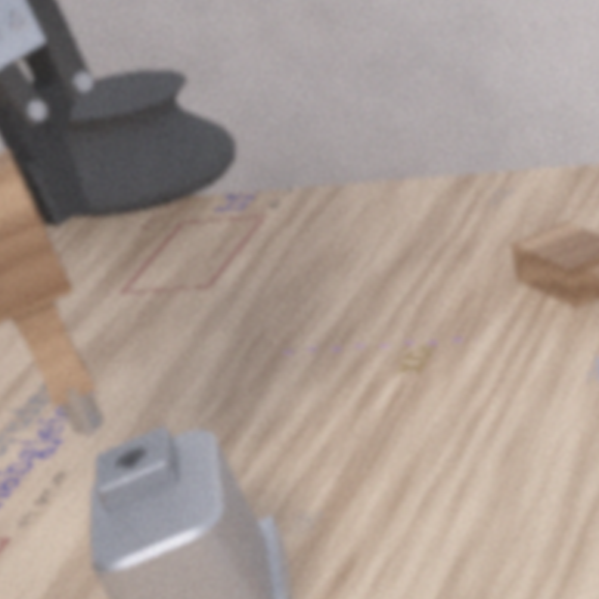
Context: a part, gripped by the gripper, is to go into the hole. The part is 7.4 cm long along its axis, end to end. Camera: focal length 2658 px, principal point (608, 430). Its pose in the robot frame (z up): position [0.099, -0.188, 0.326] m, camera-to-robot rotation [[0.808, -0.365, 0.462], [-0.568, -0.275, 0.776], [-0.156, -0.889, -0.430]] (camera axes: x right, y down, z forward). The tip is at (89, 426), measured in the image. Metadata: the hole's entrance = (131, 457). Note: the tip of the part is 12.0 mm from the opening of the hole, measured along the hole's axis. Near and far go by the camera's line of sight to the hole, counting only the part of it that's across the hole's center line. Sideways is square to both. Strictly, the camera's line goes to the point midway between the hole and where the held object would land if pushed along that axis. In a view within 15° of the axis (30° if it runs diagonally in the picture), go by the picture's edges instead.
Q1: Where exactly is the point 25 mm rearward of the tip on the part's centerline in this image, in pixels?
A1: (50, 343)
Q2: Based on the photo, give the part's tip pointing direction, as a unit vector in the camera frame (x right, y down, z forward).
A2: [0.31, 0.84, 0.45]
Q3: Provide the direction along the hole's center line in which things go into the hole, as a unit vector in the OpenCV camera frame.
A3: [0.35, 0.83, 0.44]
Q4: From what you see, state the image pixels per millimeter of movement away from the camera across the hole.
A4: 1.5
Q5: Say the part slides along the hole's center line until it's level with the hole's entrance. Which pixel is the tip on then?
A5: (109, 464)
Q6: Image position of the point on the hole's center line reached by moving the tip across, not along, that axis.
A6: (111, 418)
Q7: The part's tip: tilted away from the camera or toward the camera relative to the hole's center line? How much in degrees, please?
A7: 1 degree away
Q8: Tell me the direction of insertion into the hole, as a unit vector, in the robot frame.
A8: [0.18, -0.08, -0.98]
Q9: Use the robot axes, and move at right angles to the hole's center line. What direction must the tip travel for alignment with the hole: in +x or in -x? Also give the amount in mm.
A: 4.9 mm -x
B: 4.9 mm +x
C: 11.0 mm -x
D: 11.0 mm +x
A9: B
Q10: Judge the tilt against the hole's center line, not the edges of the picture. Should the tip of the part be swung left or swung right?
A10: It should be swung right.
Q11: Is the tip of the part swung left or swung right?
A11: It's swung left.
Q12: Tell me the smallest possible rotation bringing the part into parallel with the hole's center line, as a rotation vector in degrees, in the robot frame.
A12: [-1, -2, 0]
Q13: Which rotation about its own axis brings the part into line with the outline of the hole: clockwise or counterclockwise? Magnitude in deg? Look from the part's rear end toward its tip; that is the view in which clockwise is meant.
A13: Hard to tell from this view: probably between 30 degrees clockwise and 8 degrees counterclockwise. I'd look again from closer, or from another side.
